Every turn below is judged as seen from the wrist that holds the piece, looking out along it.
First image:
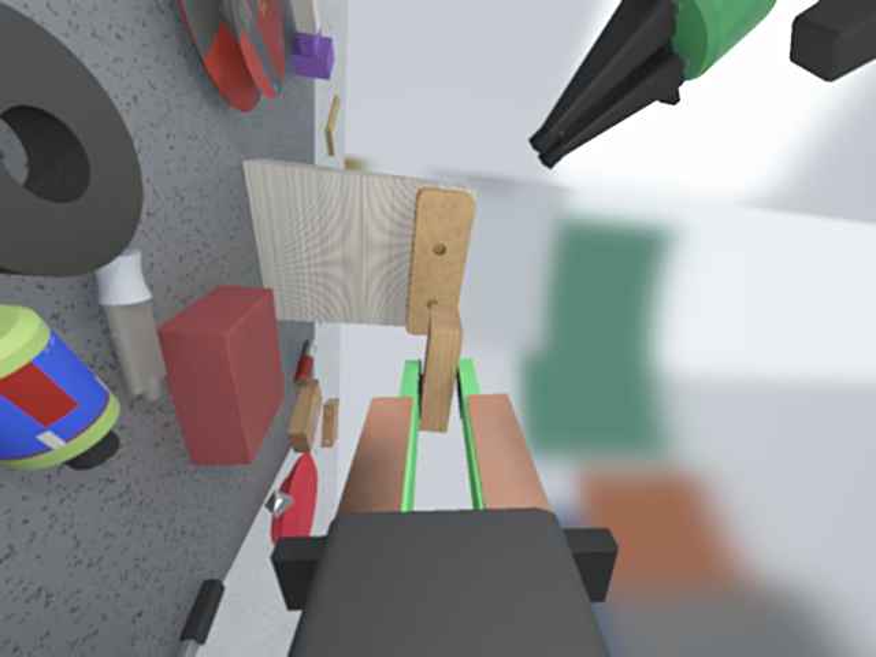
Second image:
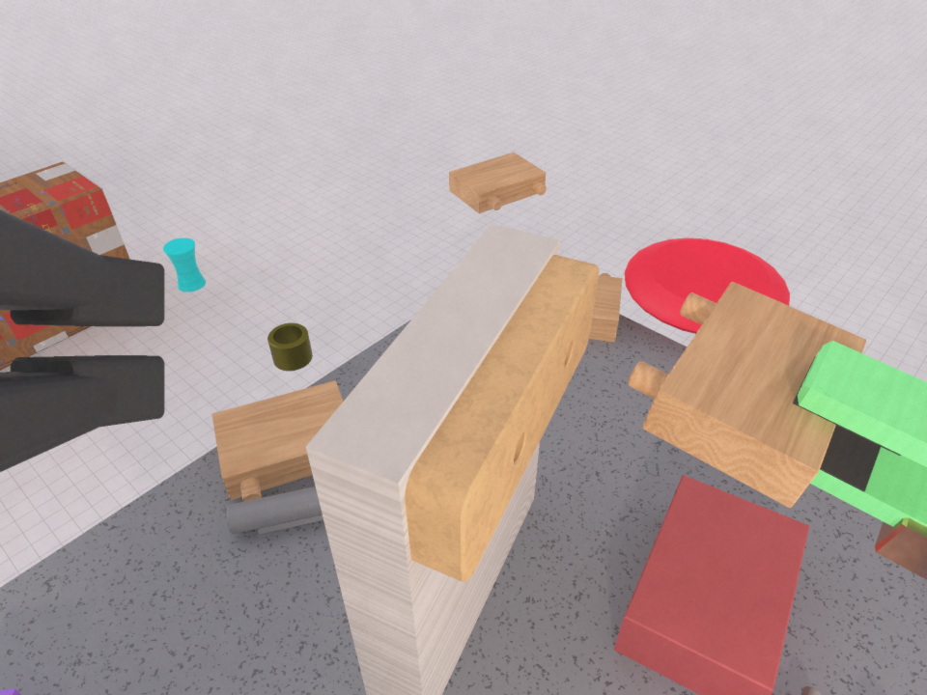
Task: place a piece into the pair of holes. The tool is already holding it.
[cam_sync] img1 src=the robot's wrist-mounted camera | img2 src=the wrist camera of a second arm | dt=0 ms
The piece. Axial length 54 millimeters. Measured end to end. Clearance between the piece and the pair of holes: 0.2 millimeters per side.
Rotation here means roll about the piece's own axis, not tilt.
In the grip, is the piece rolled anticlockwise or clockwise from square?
clockwise
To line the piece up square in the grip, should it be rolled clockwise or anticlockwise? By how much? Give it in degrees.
anticlockwise, 9°
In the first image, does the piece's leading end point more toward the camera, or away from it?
away
